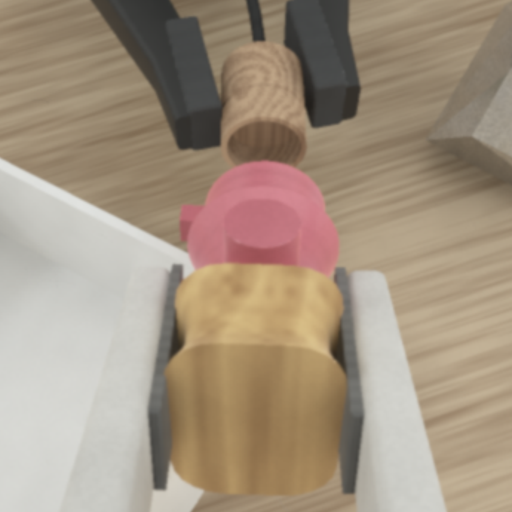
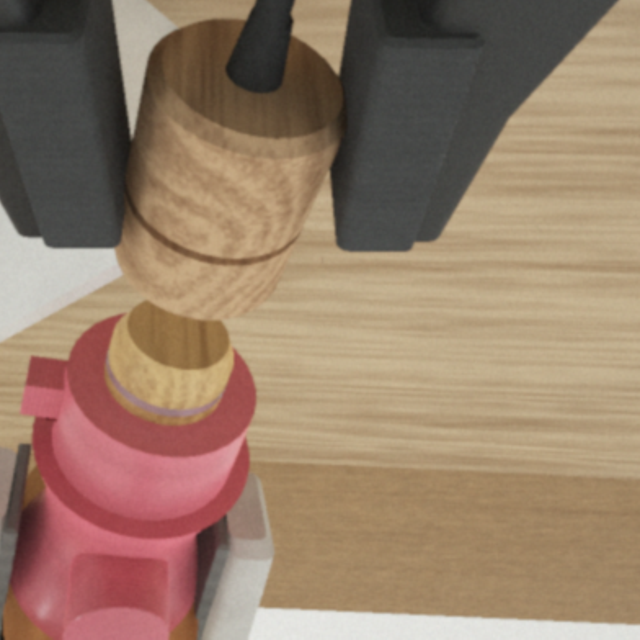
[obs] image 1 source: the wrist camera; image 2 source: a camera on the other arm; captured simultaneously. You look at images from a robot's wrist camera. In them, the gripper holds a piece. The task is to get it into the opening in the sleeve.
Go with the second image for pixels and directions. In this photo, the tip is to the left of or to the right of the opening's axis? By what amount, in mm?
Right, 0.6 mm
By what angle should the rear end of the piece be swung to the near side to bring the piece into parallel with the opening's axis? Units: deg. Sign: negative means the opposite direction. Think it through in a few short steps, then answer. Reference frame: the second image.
Tip at (179,331)
50 mm back along its center line: (101,571)
If it were straight, that would be at (124,501)
The difference has a component of 77.4 px to the near side
At about 6.49 px/mm, that's 77.4 / 6.49 = 11.9 mm
Its rear end leans asin(11.9 / 50) = 14° that way, so its tip points to the far side
Answer: -14
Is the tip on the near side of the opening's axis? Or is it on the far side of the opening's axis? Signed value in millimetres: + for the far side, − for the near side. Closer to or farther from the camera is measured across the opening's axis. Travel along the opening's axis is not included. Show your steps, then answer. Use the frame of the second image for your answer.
The second image: tip at (179,331), opening at (199,248)
The first image: tip at (266,188), opening at (263,148)
Let g be the gap along the axis, d the offset away from the second image's camera, and s the offset to the right in the second image
s ≈ 0.6 mm
In the second image it looks 10.1 mm out along the axis: 0.66 g - 0.75 d = 10.1
In the first image it looks 8.1 mm out along the axis: 0.73 g + 0.68 d - 0.13 s = 8.1
Solving: g = 13.0 mm, d = -2.0 mm
Answer: -2.0
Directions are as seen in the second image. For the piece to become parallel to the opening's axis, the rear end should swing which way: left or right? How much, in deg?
0°
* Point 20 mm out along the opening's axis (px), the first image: (266,221)
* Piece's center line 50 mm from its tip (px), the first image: (257,367)
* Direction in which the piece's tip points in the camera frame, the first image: [0.03, -0.71, 0.70]
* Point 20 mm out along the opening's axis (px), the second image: (168,348)
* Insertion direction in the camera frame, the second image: [0.23, -0.67, -0.71]
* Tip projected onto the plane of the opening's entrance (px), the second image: (201,263)
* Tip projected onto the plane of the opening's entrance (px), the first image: (264,141)
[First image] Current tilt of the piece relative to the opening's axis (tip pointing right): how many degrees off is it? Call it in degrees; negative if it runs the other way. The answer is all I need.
+3
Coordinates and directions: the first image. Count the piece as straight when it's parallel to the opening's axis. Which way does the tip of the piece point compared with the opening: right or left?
Right
